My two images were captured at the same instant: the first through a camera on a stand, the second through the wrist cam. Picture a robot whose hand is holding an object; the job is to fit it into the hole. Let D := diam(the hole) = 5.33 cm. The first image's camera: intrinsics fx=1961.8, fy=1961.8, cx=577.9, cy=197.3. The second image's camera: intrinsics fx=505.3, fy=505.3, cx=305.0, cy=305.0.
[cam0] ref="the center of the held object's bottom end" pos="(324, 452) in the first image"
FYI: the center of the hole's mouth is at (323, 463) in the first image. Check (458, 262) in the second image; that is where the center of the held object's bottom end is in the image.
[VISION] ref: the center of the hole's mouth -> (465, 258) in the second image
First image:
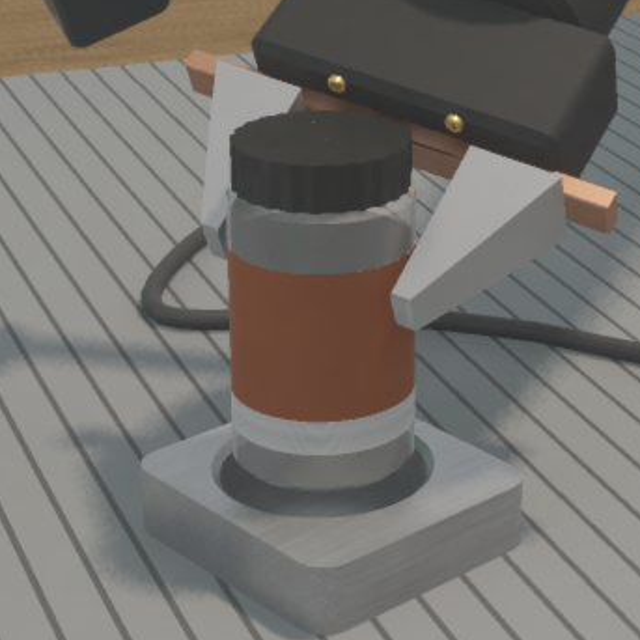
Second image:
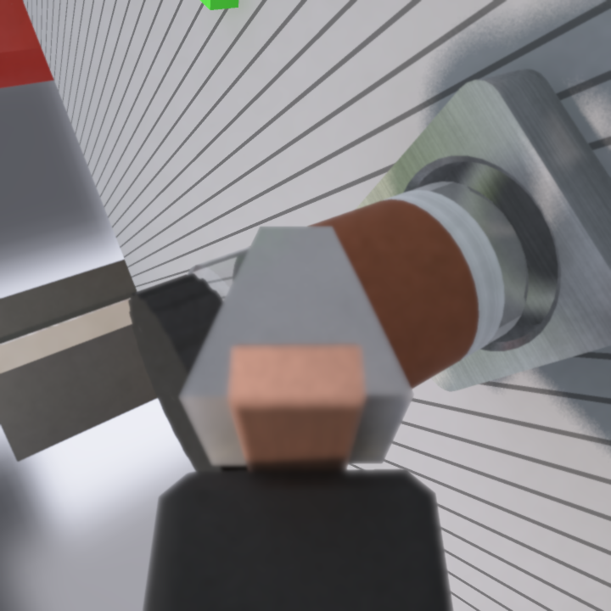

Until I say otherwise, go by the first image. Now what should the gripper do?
It's lined up and straight, so push it straight in.

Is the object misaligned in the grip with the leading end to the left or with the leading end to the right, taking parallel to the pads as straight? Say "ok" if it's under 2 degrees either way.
right
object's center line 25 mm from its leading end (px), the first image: (323, 363)
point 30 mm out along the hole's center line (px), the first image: (322, 357)
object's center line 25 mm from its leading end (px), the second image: (392, 293)
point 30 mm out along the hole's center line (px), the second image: (385, 294)
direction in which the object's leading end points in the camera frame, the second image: [0.82, -0.35, 0.45]
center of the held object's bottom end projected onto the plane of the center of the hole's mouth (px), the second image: (466, 259)
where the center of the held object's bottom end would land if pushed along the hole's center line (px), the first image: (324, 462)
